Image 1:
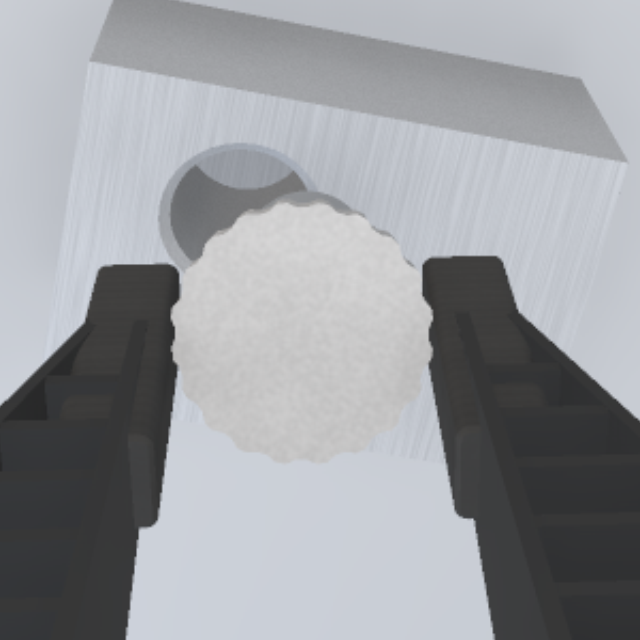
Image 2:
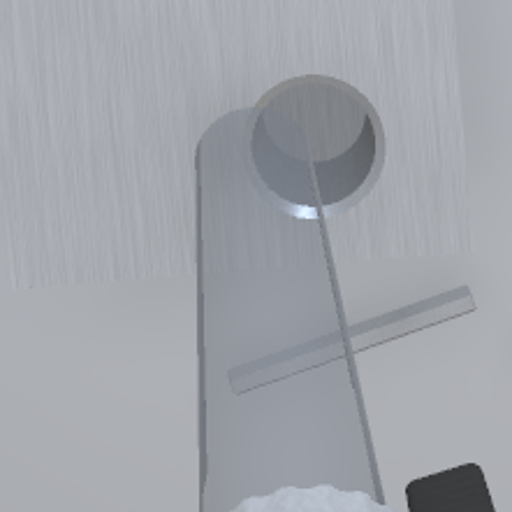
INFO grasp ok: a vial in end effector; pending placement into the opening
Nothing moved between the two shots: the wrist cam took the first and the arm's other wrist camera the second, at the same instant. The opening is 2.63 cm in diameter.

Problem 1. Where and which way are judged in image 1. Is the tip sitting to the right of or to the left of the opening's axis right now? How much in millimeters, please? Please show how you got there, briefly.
Tip at [306, 255], opening at [241, 220]
Gap along the axis ≈ 8.1 mm
Pushed straight in, it lands at [306, 236]
Its miss has a component of 65.0 px right
Scale that way ≈ 5.47 px/mm
Offset = 65.0 / 5.47 = 11.9 mm
Answer: Right, 11.9 mm
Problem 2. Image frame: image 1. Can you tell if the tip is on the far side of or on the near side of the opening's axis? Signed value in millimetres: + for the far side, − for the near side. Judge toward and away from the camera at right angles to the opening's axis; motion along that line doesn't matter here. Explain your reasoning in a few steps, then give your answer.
Tip at [306, 255], opening at [241, 220]
Gap along the axis ≈ 8.1 mm
Pushed straight in, it lands at [306, 236]
Its miss has a component of 15.3 px to the far side
Scale that way ≈ 4.99 px/mm
Offset = 15.3 / 4.99 = 3.1 mm
Answer: 3.1
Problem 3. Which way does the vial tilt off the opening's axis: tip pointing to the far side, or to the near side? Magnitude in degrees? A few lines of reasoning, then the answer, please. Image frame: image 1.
Tip at [306, 255]
50 mm back along its center line: [304, 284]
If it were straight, that would be at [311, 401]
The difference has a component of 106.1 px to the near side
At about 6.03 px/mm, that's 106.1 / 6.03 = 17.6 mm
Its back end leans asin(17.6 / 50) = 21° that way, so its tip points to the far side
Answer: Far side, 21°
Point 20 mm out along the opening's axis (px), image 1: [238, 268]
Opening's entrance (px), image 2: [313, 146]
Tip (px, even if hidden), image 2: [252, 155]
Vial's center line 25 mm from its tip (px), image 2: [260, 229]
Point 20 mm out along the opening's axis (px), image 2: [313, 168]
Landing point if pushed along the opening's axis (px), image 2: [255, 147]
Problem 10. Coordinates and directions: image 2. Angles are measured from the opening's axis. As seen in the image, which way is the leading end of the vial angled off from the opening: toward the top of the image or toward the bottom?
top
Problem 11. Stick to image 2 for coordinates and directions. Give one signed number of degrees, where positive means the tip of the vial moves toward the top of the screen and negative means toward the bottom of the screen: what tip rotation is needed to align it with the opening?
-19
